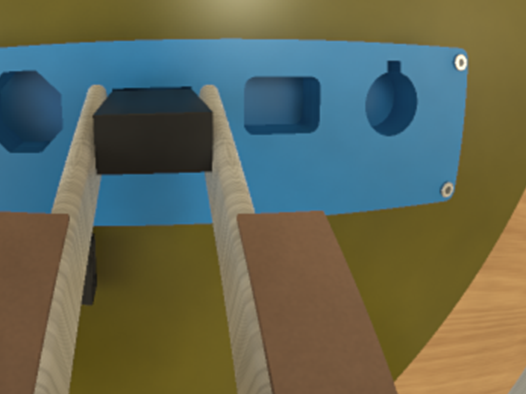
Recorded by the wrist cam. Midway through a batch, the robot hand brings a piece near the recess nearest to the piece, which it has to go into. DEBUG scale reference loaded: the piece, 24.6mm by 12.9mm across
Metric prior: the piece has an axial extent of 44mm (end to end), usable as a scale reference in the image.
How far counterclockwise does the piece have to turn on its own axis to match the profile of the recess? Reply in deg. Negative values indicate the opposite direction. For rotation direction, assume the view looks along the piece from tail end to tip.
0
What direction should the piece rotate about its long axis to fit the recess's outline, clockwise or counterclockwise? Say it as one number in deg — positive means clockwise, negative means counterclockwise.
0
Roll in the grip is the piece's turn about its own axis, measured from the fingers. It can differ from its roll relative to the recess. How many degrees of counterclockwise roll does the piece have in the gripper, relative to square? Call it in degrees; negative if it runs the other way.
2
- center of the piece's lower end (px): (152, 110)
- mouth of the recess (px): (152, 108)
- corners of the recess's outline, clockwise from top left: (112, 88), (191, 86), (192, 128), (114, 130)
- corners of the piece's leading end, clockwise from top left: (111, 91), (191, 89), (192, 130), (113, 132)
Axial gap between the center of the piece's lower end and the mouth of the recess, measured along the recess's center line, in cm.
Hard to tell from nearly end-on: about 0.00 to 0.80 cm. A side view would help.
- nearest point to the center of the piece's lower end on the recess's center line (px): (152, 110)
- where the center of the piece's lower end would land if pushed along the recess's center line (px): (152, 108)
